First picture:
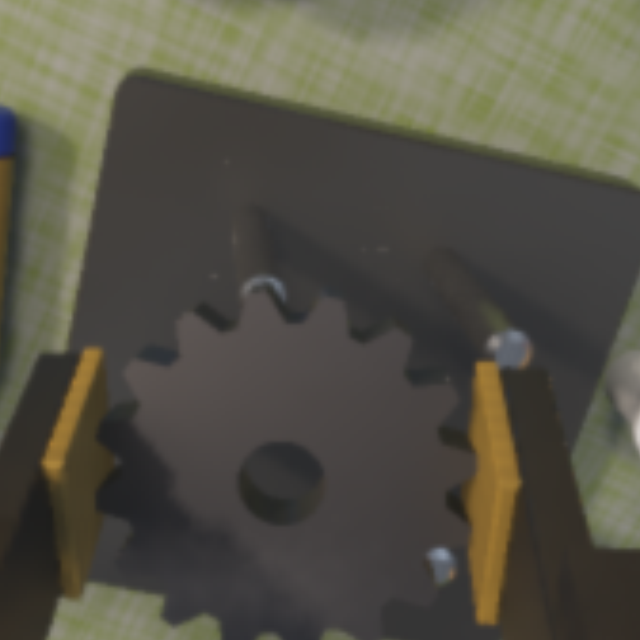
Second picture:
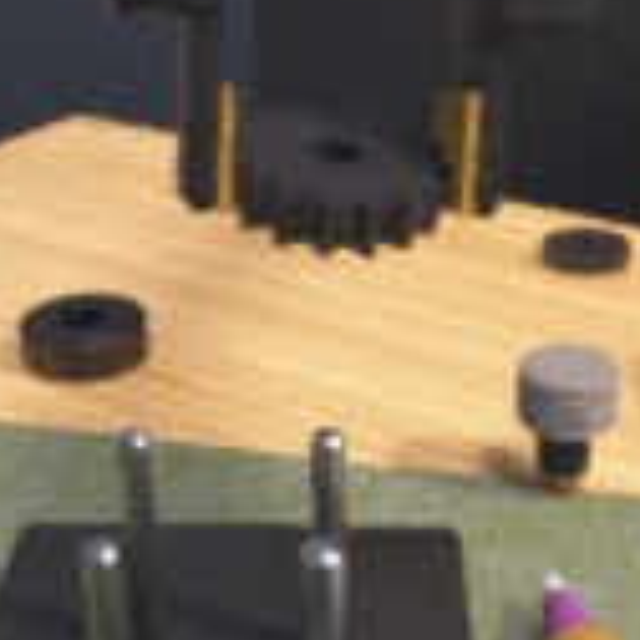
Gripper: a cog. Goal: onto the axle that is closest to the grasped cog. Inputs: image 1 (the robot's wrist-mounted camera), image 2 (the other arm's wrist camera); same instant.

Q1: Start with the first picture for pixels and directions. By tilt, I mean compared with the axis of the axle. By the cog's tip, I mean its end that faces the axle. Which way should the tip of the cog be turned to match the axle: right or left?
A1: Left
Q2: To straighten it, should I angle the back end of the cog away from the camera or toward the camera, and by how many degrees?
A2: Away from the camera, 11 degrees
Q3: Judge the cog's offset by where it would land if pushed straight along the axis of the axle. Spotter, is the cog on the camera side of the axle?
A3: Yes
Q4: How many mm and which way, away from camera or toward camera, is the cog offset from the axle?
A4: 4.4 mm toward the camera.
